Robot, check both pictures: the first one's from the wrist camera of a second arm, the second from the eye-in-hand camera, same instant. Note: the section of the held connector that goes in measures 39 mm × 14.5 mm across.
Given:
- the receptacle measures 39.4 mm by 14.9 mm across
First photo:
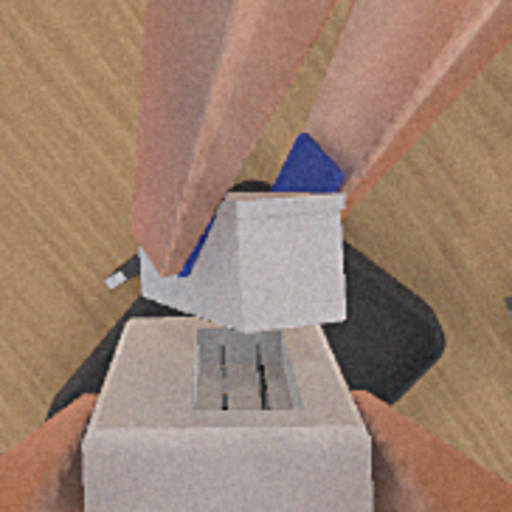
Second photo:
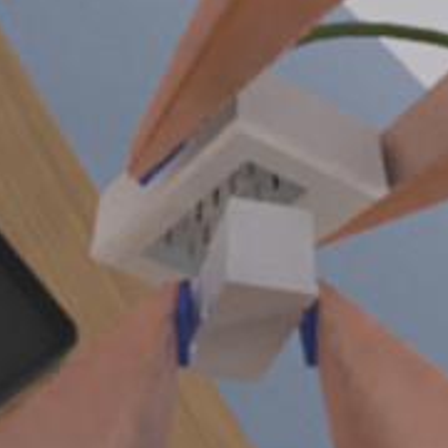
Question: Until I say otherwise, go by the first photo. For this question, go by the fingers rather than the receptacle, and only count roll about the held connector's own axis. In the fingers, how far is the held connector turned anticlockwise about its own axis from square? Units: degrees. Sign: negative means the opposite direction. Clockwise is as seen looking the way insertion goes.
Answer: -13.7
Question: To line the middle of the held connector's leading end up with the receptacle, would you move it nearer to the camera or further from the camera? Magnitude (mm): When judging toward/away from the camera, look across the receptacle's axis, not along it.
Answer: further, 7 mm
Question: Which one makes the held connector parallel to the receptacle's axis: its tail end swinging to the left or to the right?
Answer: right
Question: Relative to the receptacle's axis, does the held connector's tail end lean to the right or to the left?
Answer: left
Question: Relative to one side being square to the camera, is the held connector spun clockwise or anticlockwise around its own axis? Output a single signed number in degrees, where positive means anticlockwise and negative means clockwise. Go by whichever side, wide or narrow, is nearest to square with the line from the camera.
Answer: 23.9
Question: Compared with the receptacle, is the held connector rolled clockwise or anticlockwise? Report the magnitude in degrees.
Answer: anticlockwise, 23.4°
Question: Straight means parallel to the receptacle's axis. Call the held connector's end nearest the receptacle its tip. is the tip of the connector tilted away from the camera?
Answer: no
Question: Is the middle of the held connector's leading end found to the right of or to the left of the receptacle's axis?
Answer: left
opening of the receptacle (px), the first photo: (243, 362)
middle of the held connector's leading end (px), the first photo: (231, 307)
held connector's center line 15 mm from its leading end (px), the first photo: (225, 204)
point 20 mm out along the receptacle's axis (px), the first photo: (239, 234)
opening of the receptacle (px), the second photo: (219, 224)
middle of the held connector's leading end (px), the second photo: (245, 256)
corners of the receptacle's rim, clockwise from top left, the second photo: (139, 255), (247, 159), (309, 190), (195, 279)
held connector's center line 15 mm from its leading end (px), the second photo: (243, 331)
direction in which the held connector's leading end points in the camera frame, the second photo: [0.10, -0.74, 0.66]
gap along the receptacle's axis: 10 mm
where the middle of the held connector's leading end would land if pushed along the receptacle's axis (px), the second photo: (245, 212)
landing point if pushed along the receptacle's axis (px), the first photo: (233, 377)
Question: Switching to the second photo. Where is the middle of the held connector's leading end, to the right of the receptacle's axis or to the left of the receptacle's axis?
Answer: right
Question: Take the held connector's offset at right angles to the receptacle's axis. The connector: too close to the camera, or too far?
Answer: Too close
